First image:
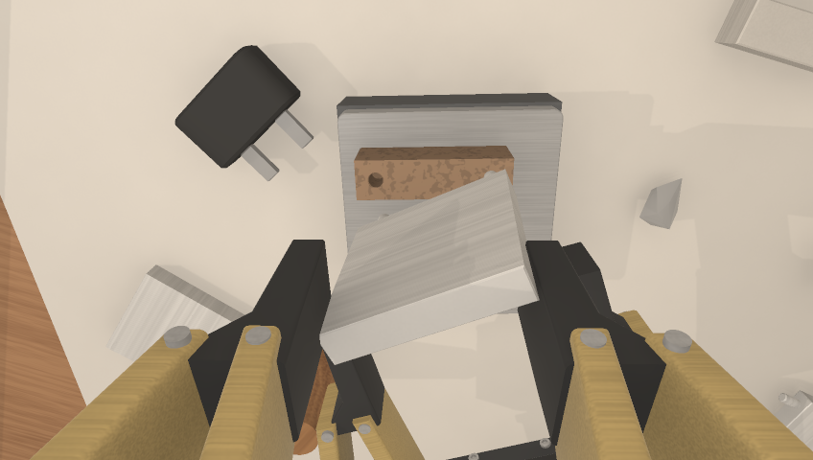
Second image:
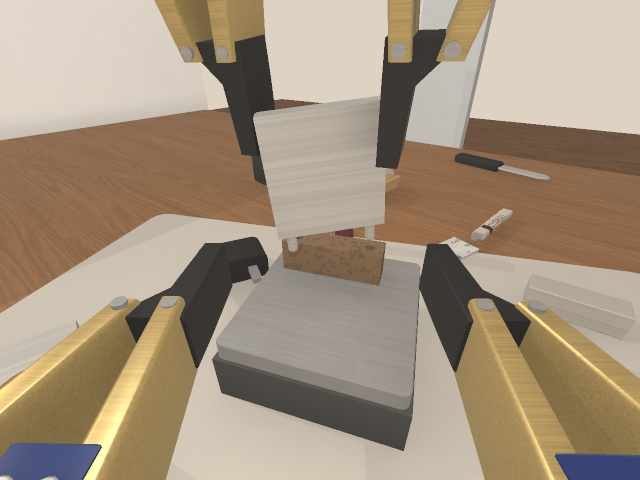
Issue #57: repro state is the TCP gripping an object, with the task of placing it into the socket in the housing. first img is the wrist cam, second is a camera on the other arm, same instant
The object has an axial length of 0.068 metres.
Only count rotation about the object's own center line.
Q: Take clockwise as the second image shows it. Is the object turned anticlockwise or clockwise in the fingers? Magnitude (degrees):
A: anticlockwise, 25 deg
